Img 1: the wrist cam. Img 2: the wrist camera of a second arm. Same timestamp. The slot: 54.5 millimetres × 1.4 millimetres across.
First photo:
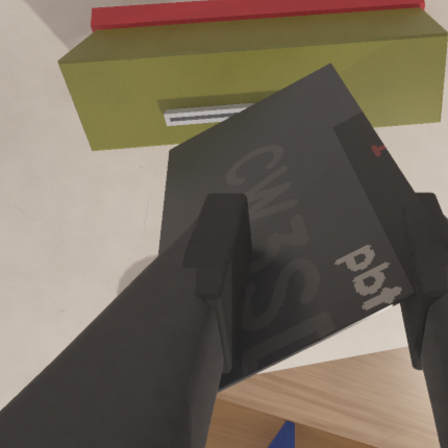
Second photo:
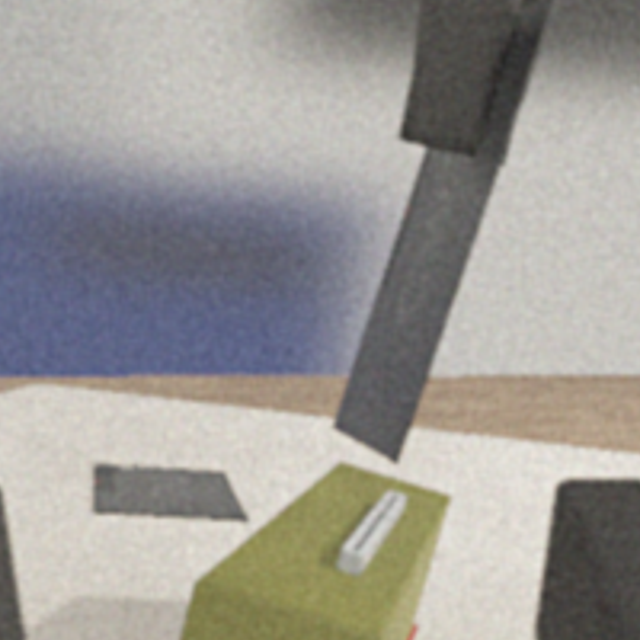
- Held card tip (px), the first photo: (249,107)
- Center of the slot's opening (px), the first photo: (254,113)
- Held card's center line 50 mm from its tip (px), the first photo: (270,208)
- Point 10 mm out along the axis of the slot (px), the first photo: (252,126)
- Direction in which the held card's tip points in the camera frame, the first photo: [-0.23, -0.57, 0.79]
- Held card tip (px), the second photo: (360,445)
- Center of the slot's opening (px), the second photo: (378,519)
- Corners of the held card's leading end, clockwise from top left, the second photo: (332,429), (335,430), (396,464), (391,463)
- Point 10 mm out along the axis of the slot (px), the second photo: (391,473)
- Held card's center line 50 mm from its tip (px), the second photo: (442,203)
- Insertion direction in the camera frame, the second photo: [-0.26, 0.94, 0.23]
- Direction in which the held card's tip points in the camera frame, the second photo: [-0.32, 0.94, 0.10]
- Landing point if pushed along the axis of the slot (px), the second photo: (342,508)
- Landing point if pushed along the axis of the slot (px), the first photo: (252,90)
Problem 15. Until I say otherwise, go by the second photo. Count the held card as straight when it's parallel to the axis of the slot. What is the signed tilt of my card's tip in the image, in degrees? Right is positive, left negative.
-3°
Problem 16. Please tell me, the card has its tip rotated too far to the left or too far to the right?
Too far to the left.
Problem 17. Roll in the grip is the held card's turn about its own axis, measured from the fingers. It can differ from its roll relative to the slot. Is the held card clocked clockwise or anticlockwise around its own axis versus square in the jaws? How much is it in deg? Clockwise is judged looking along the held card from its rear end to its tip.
Anticlockwise, 25 degrees
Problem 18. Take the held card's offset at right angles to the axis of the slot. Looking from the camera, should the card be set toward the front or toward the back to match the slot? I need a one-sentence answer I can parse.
It should be set toward the front.
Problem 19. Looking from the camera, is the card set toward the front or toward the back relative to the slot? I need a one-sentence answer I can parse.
It is set toward the back.
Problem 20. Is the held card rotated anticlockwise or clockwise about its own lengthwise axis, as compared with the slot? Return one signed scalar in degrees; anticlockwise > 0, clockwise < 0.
22
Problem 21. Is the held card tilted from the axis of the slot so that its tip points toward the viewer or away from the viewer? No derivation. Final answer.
Toward
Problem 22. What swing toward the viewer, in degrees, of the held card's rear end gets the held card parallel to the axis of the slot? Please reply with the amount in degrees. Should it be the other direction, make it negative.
8
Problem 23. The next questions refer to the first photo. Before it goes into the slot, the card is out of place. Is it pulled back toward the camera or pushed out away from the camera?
Pulled back
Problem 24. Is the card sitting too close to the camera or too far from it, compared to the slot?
Too close
